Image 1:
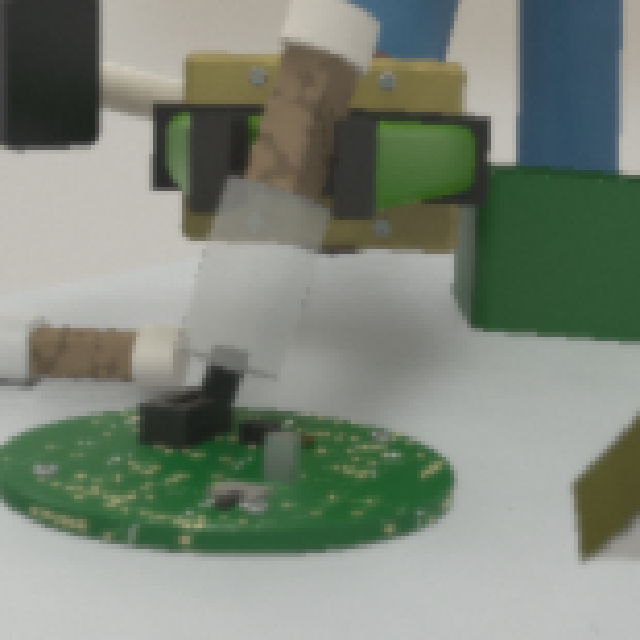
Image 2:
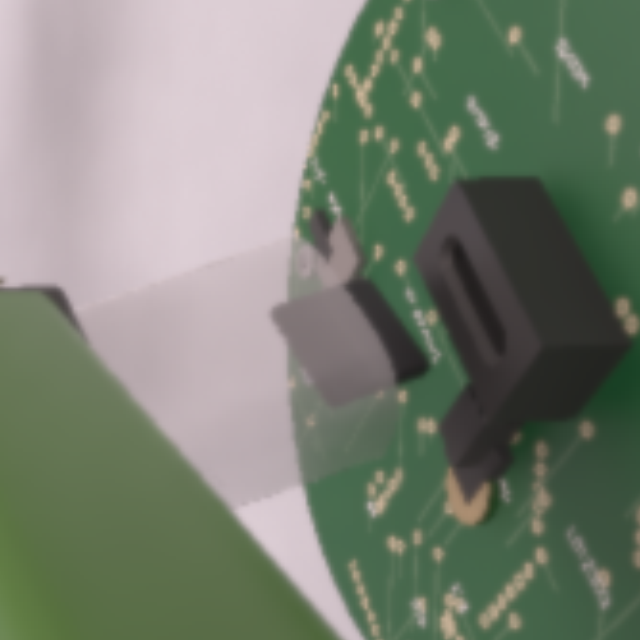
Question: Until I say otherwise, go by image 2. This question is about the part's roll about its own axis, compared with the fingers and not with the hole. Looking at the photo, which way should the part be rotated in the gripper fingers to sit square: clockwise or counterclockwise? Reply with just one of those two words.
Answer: counterclockwise
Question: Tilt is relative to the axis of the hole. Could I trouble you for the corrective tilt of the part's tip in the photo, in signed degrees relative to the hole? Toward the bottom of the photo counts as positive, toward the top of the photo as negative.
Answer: +17.1°
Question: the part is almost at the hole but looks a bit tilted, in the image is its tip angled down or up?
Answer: its tip is angled up.
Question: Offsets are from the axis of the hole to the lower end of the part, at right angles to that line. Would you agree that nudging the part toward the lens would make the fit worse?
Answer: No
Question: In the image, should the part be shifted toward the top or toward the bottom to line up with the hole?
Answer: Toward the top
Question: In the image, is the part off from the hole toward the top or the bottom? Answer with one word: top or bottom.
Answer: bottom
